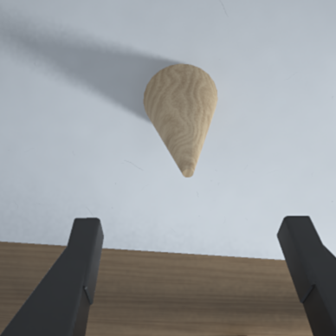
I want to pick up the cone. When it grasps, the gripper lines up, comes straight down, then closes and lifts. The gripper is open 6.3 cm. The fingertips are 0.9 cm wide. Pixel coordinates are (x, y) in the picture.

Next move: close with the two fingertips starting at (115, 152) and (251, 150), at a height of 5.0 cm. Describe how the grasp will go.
It's held firmly, and lifts cleanly.
